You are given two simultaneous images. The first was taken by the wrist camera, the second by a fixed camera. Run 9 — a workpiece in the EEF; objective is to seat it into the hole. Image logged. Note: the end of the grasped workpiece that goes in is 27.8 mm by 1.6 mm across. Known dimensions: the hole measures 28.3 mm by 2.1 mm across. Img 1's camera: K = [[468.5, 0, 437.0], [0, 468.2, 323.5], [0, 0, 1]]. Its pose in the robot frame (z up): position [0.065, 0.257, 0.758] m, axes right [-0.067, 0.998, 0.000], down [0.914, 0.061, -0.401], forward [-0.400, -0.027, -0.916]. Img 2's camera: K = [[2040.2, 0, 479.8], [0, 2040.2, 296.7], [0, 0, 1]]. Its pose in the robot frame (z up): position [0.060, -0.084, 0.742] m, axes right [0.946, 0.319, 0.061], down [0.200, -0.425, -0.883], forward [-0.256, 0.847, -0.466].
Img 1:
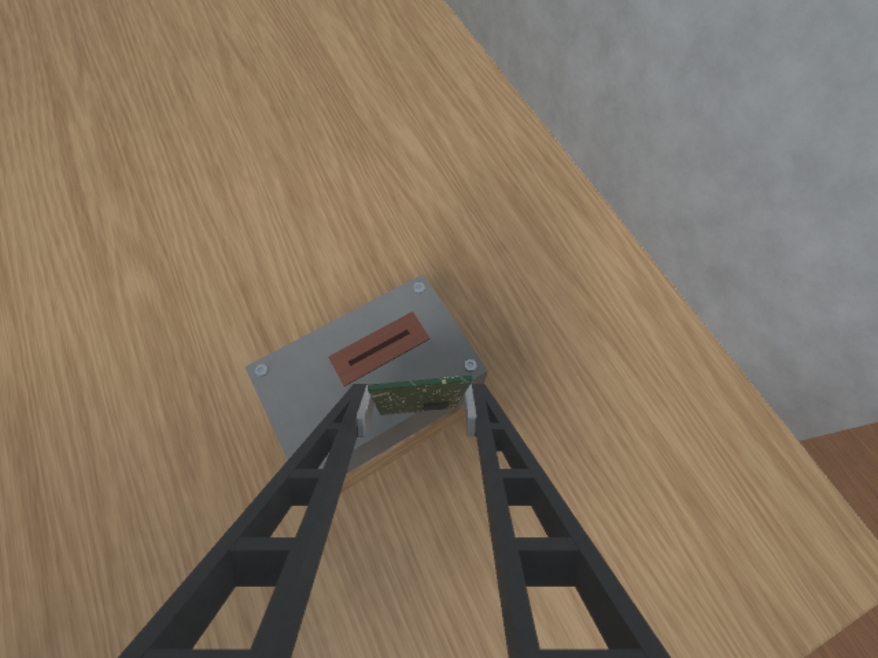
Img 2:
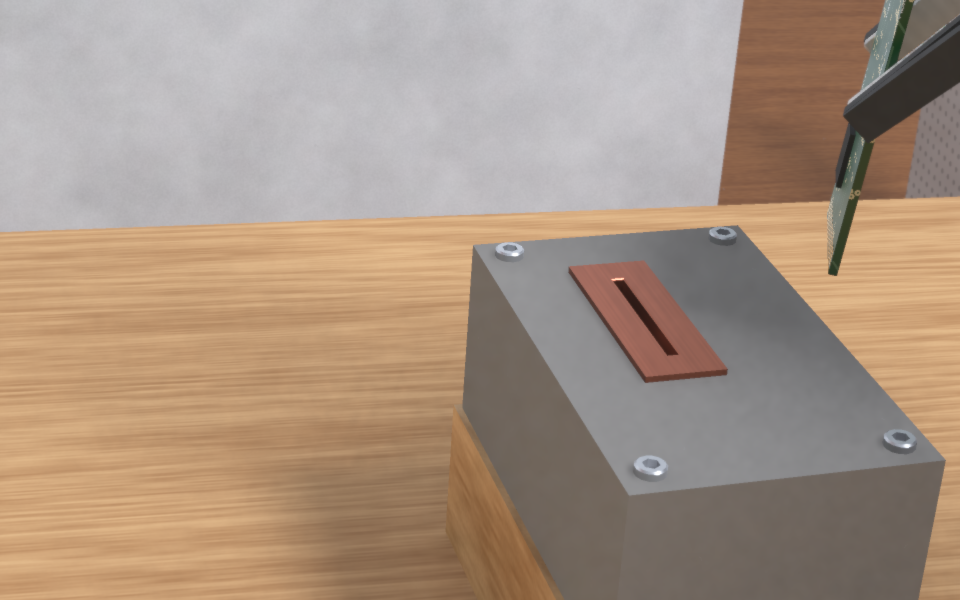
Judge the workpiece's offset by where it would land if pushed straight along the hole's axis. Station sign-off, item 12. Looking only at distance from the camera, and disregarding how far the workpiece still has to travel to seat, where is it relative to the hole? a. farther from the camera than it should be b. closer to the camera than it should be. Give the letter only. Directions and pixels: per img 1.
b
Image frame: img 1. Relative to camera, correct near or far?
Far
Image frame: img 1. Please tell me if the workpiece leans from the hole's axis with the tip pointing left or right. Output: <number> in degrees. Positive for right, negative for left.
-1
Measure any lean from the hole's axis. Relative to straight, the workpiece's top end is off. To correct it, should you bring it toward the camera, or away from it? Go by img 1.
away
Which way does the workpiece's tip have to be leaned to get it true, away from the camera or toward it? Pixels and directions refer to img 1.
Toward
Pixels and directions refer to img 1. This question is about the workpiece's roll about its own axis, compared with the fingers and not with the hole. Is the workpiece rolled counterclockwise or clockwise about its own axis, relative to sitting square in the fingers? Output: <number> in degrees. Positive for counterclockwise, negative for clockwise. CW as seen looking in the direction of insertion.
6
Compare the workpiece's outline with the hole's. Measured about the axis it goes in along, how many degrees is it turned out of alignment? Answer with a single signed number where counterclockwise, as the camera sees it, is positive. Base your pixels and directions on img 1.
-25 degrees
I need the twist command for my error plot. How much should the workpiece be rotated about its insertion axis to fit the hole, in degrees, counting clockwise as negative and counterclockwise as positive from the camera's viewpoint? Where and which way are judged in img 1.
25°
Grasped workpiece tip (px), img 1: (417, 409)
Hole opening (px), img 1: (379, 347)
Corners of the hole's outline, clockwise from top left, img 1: (348, 361), (407, 329), (409, 333), (350, 365)
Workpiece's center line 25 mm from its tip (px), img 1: (418, 399)
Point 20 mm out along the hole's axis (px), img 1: (373, 328)
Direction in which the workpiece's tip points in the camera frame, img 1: [-0.05, 0.30, 0.95]
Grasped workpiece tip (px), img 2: (831, 244)
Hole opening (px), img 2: (644, 315)
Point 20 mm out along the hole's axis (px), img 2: (656, 213)
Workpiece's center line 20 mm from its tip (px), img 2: (860, 141)
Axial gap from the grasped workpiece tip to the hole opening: 11.6 mm
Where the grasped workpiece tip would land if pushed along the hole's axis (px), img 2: (822, 301)
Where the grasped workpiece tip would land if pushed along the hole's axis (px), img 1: (418, 416)
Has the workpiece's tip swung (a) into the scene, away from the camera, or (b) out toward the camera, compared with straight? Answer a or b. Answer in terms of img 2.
b
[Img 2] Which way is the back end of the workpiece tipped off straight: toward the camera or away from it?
The back end is tipped away from the camera.
